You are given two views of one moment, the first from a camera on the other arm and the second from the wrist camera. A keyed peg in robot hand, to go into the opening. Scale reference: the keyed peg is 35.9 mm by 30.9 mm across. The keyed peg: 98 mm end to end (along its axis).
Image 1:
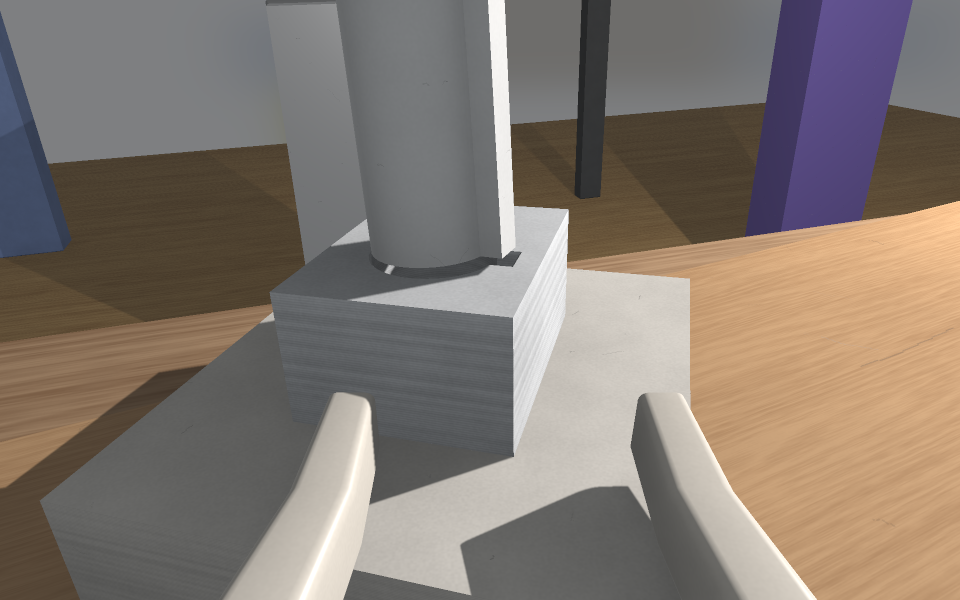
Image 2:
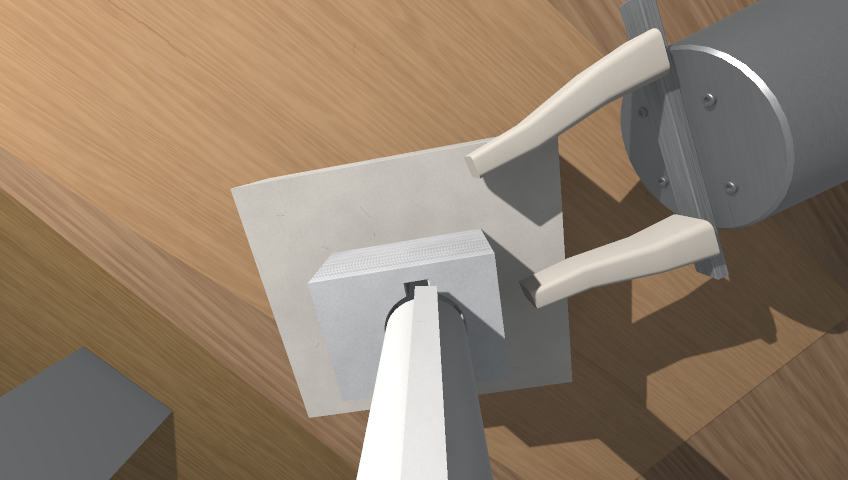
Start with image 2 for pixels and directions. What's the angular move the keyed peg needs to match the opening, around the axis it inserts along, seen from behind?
10 degrees counterclockwise
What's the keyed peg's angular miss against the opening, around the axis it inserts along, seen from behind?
10 degrees clockwise
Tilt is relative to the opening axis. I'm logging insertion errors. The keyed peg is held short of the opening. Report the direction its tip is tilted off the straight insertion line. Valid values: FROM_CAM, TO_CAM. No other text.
TO_CAM
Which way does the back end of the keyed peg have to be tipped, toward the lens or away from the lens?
Toward the lens
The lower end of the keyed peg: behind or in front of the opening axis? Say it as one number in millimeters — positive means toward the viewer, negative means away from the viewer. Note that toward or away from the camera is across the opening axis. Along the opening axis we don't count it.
-0.1
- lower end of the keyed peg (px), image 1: [433, 244]
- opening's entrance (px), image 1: [434, 252]
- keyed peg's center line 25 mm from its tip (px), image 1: [423, 143]
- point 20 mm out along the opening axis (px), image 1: [429, 173]
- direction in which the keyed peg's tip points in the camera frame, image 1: [0.06, 0.91, 0.42]
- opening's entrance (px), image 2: [425, 330]
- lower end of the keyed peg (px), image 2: [425, 333]
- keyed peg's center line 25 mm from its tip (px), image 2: [425, 379]
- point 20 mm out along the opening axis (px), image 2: [425, 362]
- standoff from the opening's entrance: 2.1 mm
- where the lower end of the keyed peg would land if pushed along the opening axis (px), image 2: [425, 330]
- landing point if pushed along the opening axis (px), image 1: [434, 252]
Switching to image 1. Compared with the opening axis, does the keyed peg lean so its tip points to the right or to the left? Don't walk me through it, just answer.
right
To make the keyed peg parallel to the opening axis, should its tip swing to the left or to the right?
left
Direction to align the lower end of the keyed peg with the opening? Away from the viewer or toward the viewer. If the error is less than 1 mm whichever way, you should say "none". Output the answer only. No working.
none
